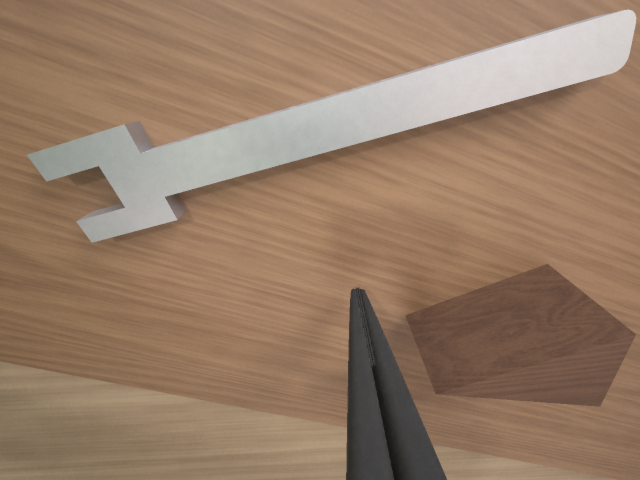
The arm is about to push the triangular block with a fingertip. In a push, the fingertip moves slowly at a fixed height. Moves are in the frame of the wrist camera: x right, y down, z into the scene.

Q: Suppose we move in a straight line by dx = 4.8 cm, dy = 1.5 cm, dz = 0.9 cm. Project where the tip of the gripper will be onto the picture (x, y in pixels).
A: (450, 321)

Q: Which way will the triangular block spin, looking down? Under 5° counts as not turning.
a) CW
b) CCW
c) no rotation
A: b
